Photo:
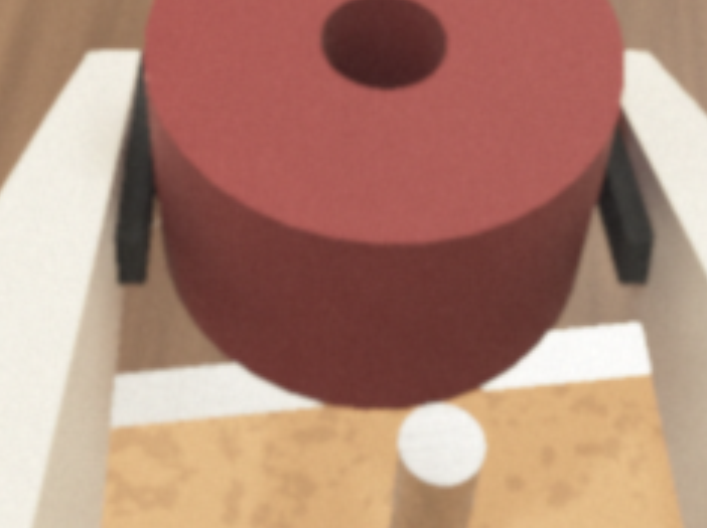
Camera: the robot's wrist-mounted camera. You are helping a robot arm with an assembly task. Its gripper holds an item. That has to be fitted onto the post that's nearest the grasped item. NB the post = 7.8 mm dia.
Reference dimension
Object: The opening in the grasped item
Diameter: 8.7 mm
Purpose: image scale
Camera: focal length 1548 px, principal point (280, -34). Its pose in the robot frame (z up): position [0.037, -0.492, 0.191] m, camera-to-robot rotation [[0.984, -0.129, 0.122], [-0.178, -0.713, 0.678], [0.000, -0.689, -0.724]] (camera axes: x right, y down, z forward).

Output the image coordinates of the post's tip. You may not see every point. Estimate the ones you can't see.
(441, 443)
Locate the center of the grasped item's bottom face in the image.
(370, 220)
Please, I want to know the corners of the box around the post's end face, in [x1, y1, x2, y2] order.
[399, 404, 484, 484]
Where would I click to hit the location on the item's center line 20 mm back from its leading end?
(382, 55)
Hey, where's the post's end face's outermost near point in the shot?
(437, 483)
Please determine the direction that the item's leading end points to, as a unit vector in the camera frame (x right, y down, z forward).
[0.00, 0.69, 0.73]
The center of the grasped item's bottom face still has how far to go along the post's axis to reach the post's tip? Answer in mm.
31.9 mm
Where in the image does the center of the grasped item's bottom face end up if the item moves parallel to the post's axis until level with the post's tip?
(356, 416)
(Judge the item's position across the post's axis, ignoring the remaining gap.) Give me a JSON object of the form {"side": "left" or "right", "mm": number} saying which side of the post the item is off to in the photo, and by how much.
{"side": "left", "mm": 8.1}
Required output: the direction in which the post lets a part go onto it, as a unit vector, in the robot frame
[0.00, 0.00, -1.00]
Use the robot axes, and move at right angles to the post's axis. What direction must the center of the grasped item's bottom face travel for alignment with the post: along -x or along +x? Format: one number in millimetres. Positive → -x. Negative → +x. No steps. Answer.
-7.1
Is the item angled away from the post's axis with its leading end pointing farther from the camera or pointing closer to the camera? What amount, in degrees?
0°
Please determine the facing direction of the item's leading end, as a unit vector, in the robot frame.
[0.00, 0.00, -1.00]
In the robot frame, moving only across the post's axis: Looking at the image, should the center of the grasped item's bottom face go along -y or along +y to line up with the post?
-y
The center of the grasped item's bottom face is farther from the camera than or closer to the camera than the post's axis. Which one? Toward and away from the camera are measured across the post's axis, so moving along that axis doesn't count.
Farther
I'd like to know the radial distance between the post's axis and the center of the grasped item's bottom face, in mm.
8.2 mm
